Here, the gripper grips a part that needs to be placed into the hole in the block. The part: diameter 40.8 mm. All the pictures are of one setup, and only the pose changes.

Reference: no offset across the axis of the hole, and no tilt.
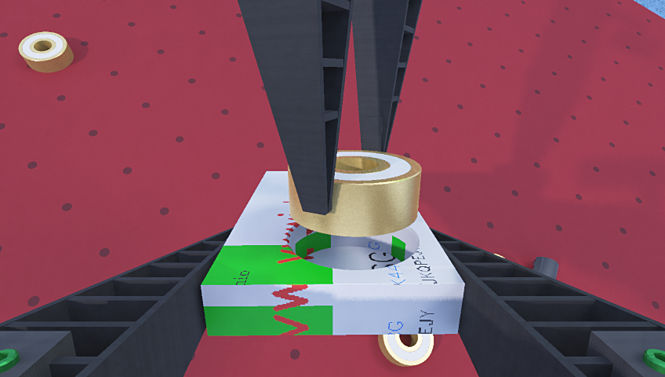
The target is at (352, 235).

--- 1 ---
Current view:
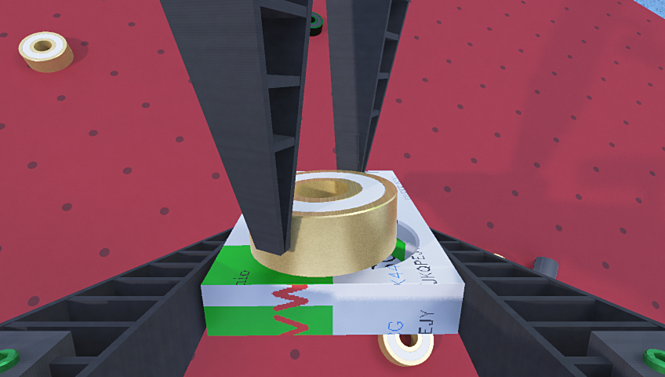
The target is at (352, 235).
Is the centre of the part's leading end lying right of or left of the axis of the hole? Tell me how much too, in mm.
left, 8.8 mm

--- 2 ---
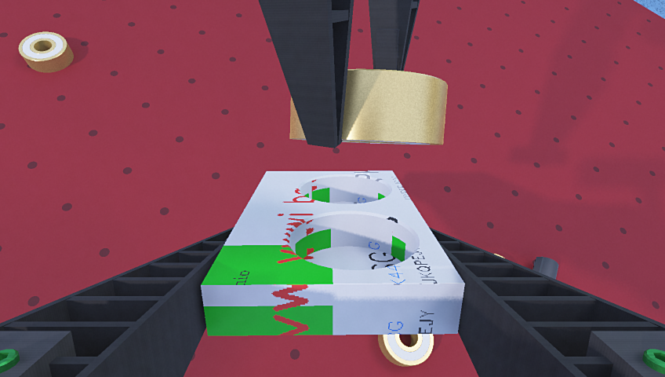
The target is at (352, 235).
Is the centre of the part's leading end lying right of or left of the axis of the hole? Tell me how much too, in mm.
right, 3.0 mm

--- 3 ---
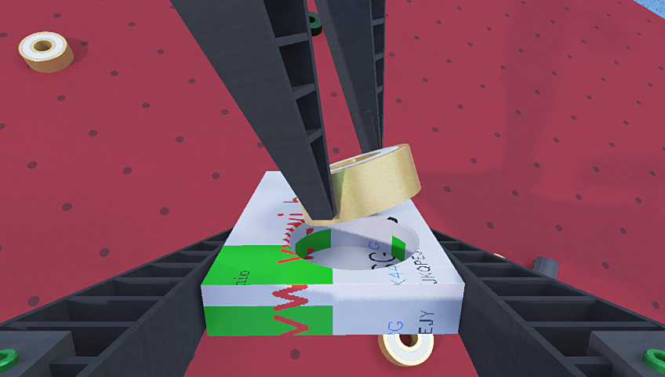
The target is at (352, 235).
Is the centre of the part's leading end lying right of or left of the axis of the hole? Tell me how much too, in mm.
right, 3.0 mm

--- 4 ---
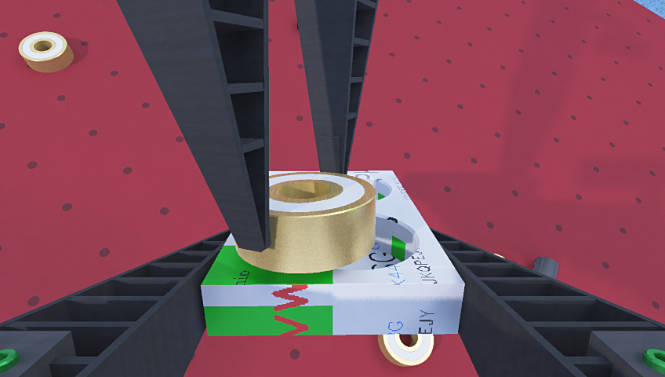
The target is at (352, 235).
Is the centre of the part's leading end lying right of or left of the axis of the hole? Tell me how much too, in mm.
left, 14.5 mm

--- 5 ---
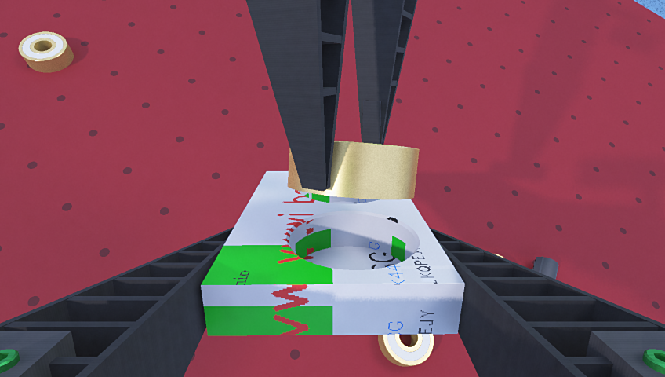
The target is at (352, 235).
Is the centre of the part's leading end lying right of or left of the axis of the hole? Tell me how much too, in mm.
left, 1.0 mm

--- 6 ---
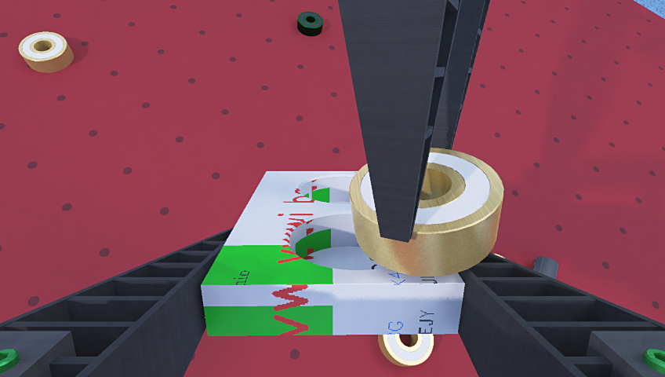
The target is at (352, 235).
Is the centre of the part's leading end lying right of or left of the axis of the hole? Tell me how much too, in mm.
right, 21.5 mm

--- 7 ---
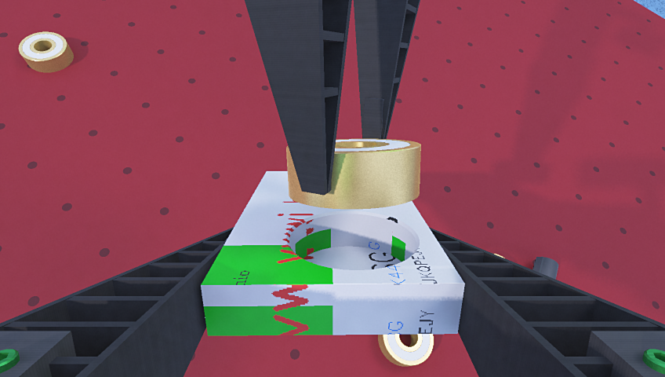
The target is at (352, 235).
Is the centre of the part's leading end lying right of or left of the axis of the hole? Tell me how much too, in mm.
0.0 mm
